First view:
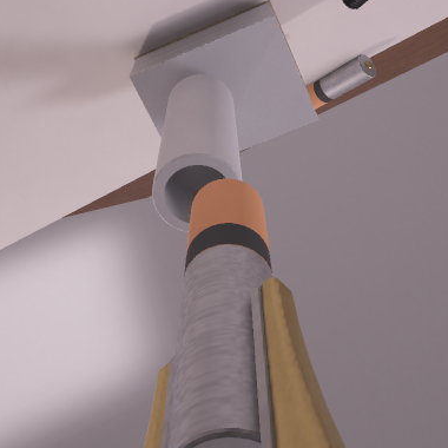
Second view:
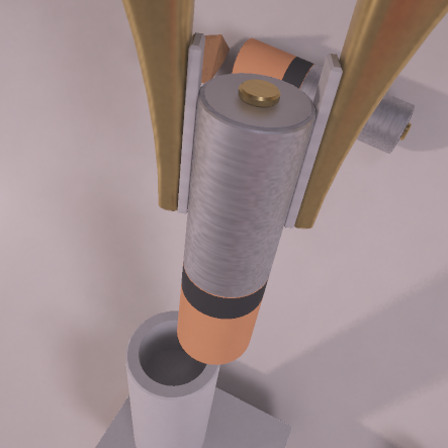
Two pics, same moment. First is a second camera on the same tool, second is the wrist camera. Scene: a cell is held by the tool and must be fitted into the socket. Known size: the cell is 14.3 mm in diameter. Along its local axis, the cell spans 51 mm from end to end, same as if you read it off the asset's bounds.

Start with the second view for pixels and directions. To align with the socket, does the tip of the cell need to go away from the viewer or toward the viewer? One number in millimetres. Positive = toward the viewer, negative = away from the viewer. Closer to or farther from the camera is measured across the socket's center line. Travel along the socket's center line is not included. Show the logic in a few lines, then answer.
The second view: leading end at (214, 331), socket at (174, 351)
The first view: leading end at (227, 210), socket at (197, 194)
Let g be the gap along the axis, d the offset away from the second view's camera, and s the offset to the right in the second view
s ≈ 7.6 mm
In the second view it looks 3.8 mm out along the axis: 0.46 g + 0.89 d - 0.07 s = 3.8
In the first view it looks 2.8 mm out along the axis: 0.56 g - 0.55 d - 0.62 s = 2.8
Solving: g = 12.1 mm, d = -1.4 mm
Final answer: -1.4
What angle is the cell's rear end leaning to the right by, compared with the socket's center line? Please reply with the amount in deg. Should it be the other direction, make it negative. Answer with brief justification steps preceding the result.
Leading end at (214, 331)
50 mm back along its center line: (258, 98)
If it were straight, that would be at (252, 108)
The difference has a component of 6.0 px to the right
At about 8.55 px/mm, that's 6.0 / 8.55 = 0.7 mm
Its rear end leans asin(0.7 / 50) = 1° that way, so its leading end points to the left
Final answer: +1
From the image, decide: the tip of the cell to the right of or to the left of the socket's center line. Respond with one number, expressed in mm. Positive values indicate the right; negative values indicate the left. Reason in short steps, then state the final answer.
Leading end at (214, 331), socket at (174, 351)
Gap along the axis ≈ 12.1 mm
Pushed straight in, it lands at (209, 360)
Its miss has a component of 35.5 px to the right
Scale that way ≈ 4.7 px/mm
Offset = 35.5 / 4.7 = 7.6 mm
Final answer: +7.6
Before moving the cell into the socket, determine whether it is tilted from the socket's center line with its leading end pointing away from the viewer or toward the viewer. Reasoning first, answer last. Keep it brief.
Leading end at (214, 331)
50 mm back along its center line: (258, 98)
If it were straight, that would be at (252, 108)
The difference has a component of 12.1 px away from the viewer
At about 4.58 px/mm, that's 12.1 / 4.58 = 2.6 mm
Its rear end leans asin(2.6 / 50) = 3° that way, so its leading end points toward the viewer
Final answer: toward
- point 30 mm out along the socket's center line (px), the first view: (193, 300)
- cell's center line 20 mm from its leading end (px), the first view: (228, 282)
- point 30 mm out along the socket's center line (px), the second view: (178, 265)
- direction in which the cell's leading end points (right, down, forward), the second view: [-0.13, 0.74, 0.66]
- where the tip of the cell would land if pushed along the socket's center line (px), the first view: (225, 176)
